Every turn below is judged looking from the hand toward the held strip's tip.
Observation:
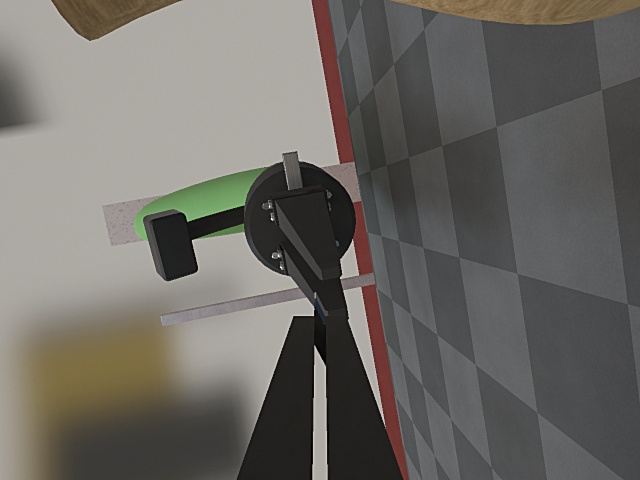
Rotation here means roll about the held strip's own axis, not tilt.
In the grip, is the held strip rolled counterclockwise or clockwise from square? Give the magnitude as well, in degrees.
24° counterclockwise

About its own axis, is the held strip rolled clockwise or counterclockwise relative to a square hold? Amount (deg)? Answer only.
24° counterclockwise
